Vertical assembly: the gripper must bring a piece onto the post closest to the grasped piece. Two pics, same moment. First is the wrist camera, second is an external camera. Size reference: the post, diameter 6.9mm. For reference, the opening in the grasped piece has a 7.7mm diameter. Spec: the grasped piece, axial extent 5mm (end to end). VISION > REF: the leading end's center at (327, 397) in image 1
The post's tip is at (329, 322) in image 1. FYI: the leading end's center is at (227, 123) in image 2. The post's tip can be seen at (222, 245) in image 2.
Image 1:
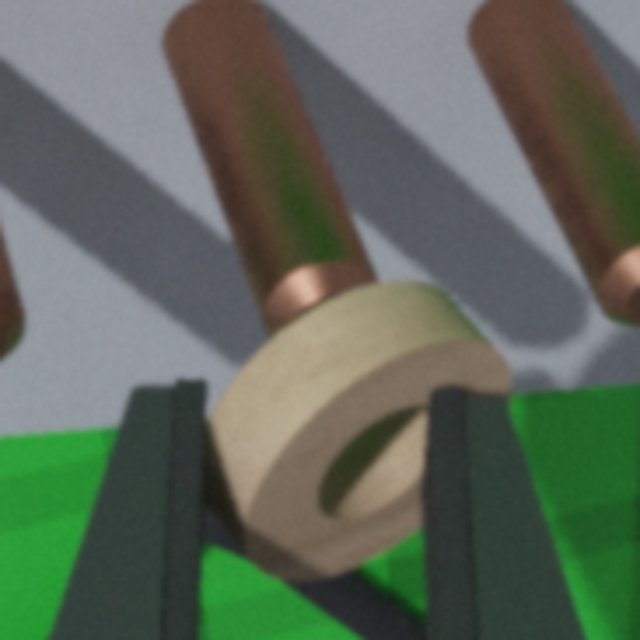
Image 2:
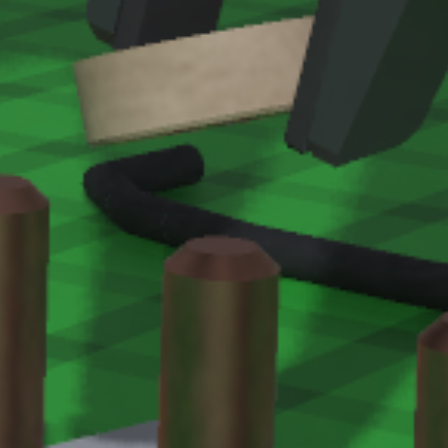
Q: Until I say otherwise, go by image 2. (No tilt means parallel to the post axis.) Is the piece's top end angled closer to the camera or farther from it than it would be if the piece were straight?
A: It's angled farther from the camera.
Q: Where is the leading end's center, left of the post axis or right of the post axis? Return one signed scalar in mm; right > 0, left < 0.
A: 0.1
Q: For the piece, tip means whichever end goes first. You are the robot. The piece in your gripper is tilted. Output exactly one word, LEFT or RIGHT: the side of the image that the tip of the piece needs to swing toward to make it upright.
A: LEFT
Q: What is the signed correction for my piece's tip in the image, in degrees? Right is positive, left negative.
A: -12°
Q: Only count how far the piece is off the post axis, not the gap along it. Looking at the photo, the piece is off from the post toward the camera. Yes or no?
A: Yes
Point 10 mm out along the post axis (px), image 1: (382, 458)
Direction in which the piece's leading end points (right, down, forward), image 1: [-0.55, -0.59, 0.60]
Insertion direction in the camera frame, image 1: [-0.27, -0.62, 0.74]
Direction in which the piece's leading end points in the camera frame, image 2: [0.18, 0.97, -0.14]
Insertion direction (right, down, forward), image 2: [-0.02, 0.99, 0.10]
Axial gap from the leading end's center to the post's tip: 8.3 mm
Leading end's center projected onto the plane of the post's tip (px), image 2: (222, 264)
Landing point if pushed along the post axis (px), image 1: (284, 285)
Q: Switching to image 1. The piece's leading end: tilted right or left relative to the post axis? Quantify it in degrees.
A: 16° left
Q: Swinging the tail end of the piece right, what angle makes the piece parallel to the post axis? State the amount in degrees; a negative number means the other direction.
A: -16
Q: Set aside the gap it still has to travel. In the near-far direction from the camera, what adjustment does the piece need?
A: Move it farther from the camera.
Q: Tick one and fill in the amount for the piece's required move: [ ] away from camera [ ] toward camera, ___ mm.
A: Away from camera, 4.2 mm
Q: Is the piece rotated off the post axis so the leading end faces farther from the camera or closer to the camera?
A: Closer
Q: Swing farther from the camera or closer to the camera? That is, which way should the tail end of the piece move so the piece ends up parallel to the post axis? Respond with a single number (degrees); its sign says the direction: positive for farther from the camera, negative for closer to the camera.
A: -8
